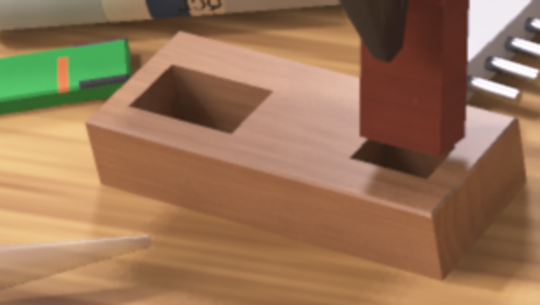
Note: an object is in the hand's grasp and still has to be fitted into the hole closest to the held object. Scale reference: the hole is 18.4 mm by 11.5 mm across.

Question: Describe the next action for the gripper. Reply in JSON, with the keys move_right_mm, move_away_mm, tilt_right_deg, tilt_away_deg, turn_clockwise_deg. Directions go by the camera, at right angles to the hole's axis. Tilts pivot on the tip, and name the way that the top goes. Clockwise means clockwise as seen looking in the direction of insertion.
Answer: {"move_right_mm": -2.4, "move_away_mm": 1.0, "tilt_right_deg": -10, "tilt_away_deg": -11, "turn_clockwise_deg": 3}

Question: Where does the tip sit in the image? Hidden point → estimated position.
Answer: (412, 136)

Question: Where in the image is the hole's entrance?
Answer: (402, 152)

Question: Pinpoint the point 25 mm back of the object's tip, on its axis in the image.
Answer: (414, 20)

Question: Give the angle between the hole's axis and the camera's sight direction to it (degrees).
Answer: 54 degrees

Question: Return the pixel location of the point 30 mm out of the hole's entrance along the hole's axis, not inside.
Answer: (382, 29)

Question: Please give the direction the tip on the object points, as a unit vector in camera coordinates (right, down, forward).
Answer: [-0.07, 0.86, 0.51]

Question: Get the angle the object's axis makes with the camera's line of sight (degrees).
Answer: 66 degrees

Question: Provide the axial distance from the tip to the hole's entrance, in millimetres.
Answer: 4.2 mm

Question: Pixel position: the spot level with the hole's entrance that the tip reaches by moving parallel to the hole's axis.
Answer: (415, 153)
